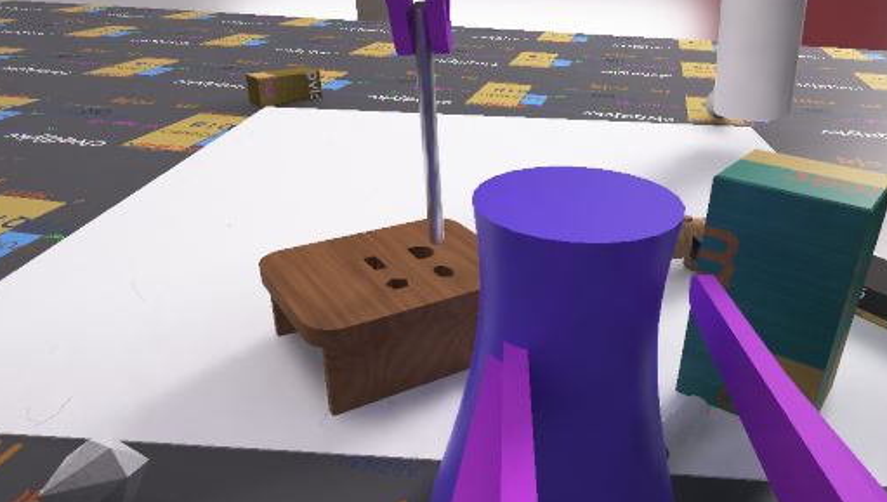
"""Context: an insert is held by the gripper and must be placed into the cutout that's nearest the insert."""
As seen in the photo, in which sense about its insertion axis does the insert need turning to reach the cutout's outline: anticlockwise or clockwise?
anticlockwise
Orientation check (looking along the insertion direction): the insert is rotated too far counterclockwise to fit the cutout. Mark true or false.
False
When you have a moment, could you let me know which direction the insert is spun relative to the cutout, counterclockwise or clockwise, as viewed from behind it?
Clockwise
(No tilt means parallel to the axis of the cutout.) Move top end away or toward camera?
away
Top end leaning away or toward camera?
toward
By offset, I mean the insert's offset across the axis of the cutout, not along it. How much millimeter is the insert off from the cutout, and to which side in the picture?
1.9 mm to the left
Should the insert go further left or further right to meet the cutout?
right
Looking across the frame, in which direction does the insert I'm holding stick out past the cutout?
To the left.
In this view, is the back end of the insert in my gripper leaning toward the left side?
Yes
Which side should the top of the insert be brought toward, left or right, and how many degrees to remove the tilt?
Right, 2°
